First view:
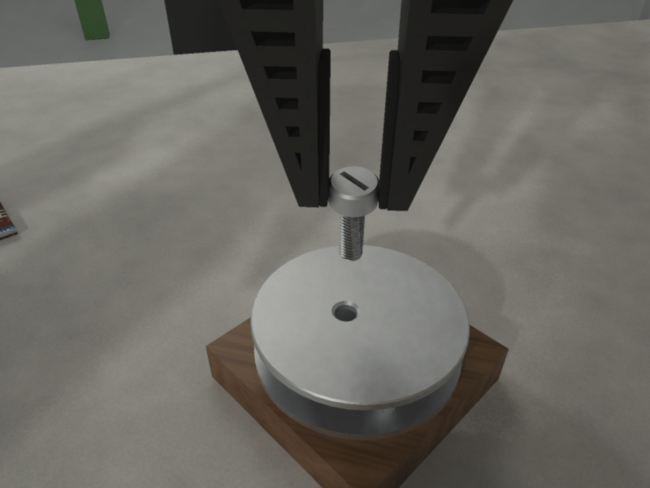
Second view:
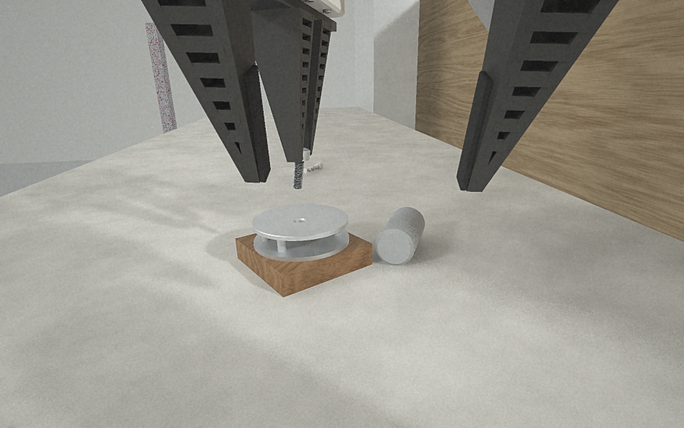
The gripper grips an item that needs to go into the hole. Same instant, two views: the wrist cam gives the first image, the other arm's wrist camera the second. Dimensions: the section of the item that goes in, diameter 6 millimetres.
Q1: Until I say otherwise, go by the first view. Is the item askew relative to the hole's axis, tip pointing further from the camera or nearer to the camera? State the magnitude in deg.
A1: 9 degrees further
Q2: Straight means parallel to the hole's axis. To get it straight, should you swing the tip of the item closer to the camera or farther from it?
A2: closer
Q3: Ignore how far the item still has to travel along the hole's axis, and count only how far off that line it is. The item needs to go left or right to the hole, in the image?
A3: Left
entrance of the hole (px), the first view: (345, 311)
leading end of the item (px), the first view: (350, 253)
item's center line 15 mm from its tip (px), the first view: (352, 209)
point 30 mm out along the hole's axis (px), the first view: (349, 222)
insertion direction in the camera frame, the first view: [0.00, 0.79, 0.62]
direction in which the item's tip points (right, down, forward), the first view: [0.01, 0.69, 0.73]
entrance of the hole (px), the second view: (299, 220)
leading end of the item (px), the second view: (297, 188)
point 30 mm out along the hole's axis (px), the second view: (296, 172)
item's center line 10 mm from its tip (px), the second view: (298, 172)
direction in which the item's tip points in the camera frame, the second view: [-0.12, 0.93, 0.35]
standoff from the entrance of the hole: 20.2 mm
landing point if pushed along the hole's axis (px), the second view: (299, 220)
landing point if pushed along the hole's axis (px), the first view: (348, 310)
